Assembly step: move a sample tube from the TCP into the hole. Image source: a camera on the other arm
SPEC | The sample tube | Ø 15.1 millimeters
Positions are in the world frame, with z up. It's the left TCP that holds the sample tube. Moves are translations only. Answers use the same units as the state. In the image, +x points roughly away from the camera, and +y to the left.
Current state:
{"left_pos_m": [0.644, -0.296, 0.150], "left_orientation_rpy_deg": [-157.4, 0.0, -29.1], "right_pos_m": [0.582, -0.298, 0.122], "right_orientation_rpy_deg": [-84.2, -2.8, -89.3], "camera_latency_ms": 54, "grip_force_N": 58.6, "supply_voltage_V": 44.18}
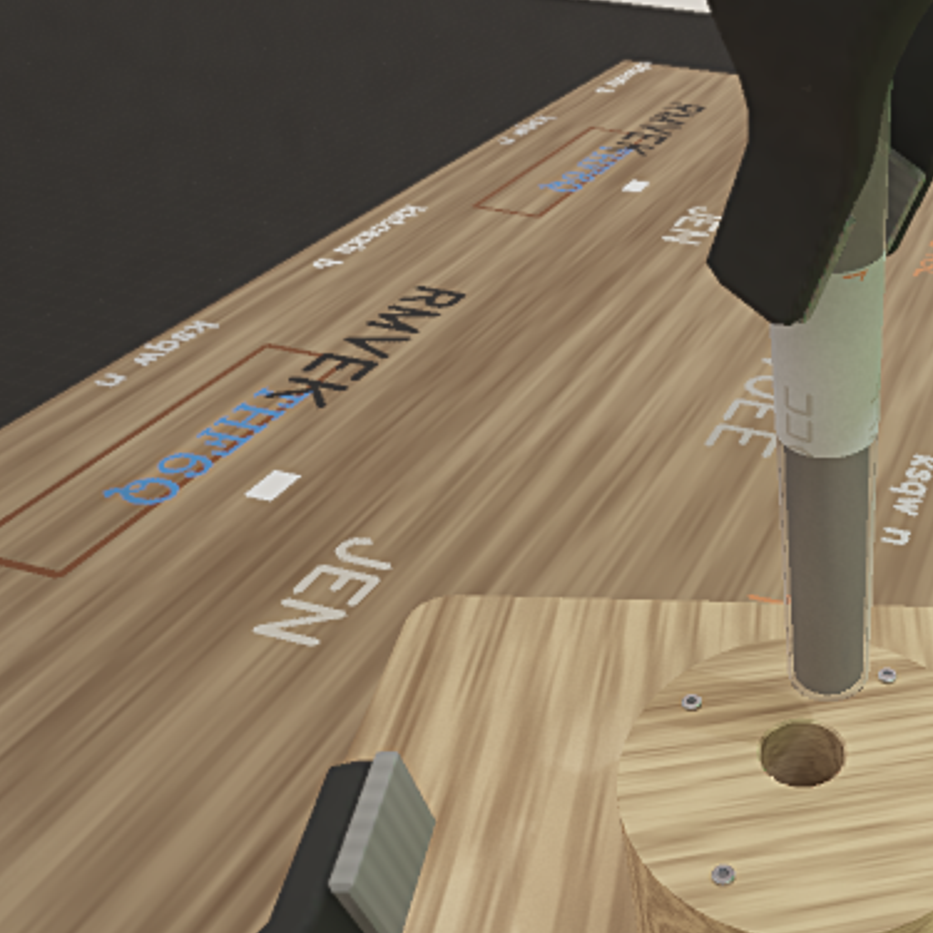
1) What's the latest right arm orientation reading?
[-84.2, -2.8, -89.3]

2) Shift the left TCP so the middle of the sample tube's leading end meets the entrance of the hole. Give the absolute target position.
[0.640, -0.292, 0.132]
